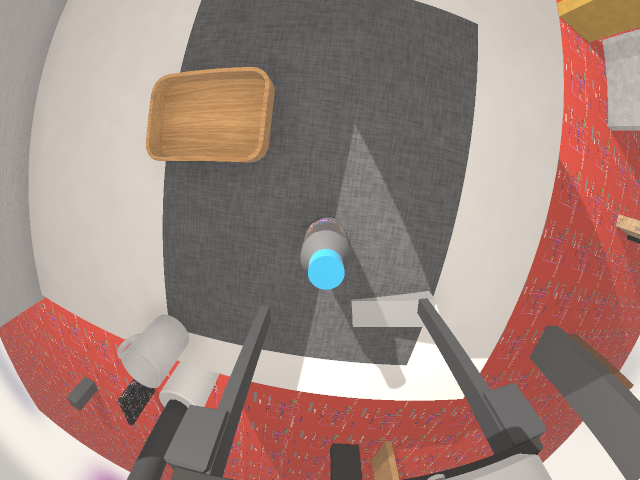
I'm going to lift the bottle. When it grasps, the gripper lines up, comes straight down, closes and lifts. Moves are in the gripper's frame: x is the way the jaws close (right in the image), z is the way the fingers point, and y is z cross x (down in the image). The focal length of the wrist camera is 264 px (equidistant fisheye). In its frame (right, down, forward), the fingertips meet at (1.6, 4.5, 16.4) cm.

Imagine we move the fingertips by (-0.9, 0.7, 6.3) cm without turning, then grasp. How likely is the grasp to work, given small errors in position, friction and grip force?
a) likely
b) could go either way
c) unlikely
c

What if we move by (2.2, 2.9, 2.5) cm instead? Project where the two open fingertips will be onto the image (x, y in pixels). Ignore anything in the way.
(309, 327) and (430, 318)

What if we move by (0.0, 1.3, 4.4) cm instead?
(281, 298) and (399, 293)

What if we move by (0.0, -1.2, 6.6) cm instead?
(283, 260) and (394, 256)

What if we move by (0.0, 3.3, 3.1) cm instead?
(282, 328) and (401, 322)

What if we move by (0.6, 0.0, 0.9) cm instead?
(281, 306) and (421, 298)

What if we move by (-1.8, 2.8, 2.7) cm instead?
(259, 325) and (381, 322)

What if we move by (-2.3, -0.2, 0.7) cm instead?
(239, 304) and (382, 300)

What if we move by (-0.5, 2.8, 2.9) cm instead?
(275, 323) and (397, 318)
